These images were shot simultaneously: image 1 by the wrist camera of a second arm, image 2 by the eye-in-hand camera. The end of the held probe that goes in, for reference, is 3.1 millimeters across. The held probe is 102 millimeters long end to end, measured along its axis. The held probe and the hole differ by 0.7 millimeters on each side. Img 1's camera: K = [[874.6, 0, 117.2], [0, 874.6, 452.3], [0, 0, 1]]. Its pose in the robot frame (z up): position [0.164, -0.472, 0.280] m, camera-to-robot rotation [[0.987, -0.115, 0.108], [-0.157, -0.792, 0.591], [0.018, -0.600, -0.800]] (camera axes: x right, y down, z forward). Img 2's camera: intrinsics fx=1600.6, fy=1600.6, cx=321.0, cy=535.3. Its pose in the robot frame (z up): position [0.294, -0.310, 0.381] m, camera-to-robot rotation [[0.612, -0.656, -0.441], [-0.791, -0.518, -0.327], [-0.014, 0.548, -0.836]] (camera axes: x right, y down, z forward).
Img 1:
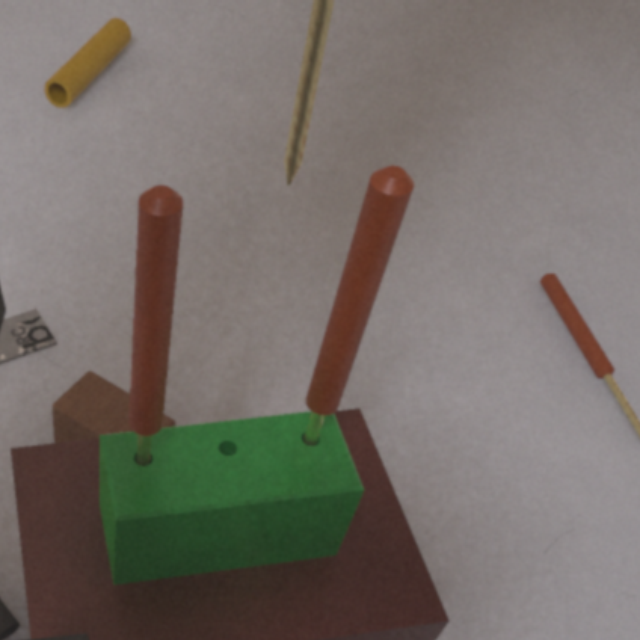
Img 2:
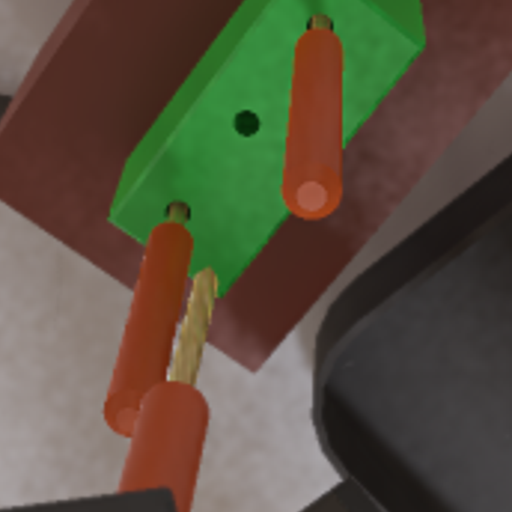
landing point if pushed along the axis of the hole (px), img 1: (237, 434)
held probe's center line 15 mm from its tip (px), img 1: (303, 105)
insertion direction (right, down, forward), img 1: [-0.02, 0.60, 0.80]
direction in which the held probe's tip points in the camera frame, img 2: [0.04, -0.54, 0.84]
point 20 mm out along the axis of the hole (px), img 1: (238, 393)
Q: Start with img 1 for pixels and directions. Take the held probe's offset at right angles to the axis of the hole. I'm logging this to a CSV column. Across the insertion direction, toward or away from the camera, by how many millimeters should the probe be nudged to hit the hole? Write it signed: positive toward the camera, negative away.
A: 5
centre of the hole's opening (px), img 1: (227, 448)
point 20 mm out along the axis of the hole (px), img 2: (240, 165)
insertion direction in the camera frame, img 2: [0.01, -0.55, 0.84]
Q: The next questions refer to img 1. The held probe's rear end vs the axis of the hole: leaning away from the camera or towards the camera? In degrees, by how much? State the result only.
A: 1° away
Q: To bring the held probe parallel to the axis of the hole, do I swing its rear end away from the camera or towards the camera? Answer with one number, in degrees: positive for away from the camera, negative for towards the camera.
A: -1
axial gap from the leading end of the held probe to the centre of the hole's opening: 71 mm
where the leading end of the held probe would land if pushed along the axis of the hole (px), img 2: (240, 95)
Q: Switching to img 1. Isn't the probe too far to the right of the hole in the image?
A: Yes
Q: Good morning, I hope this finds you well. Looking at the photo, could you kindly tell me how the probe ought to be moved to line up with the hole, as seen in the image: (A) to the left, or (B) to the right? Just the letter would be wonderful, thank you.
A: A
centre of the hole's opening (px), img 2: (246, 123)
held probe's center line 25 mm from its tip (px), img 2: (189, 351)
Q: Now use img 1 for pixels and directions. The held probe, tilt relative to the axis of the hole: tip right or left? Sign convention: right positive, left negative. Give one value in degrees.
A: 1
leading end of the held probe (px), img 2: (209, 267)
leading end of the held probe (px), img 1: (288, 185)
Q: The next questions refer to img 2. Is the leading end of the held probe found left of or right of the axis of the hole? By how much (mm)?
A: 2 mm left
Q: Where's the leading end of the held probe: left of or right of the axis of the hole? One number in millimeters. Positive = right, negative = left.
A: -2
